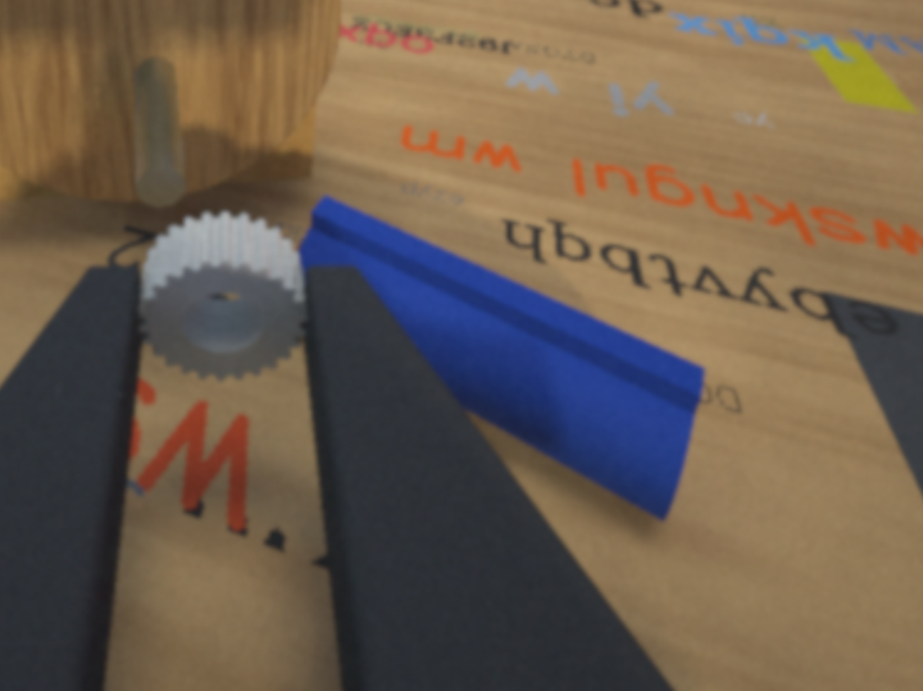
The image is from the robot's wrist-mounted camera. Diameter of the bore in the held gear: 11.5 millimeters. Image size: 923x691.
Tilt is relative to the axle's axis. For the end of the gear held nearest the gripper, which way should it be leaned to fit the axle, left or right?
right

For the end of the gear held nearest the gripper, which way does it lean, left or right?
left

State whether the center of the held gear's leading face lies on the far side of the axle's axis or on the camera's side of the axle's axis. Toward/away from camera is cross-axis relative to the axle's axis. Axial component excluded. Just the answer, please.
Far side

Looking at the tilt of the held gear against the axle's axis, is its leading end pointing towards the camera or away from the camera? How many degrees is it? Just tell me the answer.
0°

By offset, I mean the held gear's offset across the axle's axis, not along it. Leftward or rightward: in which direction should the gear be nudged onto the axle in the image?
Leftward

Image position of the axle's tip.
[160, 187]

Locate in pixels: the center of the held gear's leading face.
[223, 272]

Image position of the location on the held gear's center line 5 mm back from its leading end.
[223, 300]

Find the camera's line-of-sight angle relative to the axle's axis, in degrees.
41

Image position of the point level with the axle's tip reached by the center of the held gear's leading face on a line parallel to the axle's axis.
[211, 185]
